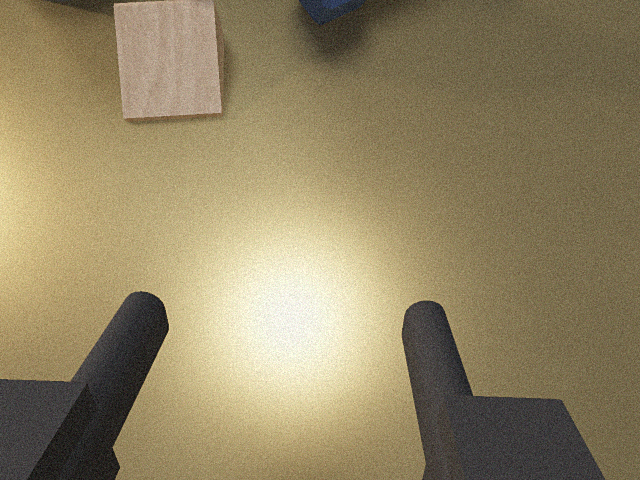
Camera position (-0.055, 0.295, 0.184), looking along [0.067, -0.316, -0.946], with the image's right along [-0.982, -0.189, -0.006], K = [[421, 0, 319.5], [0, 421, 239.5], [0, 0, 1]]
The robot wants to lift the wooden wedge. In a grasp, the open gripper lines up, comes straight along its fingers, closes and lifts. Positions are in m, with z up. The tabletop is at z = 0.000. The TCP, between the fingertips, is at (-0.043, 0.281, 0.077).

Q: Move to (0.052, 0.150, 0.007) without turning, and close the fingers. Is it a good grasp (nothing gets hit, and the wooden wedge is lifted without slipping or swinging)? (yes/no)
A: yes

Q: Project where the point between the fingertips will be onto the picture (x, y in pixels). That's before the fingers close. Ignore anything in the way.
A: (172, 56)

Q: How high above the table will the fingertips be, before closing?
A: 0.007 m
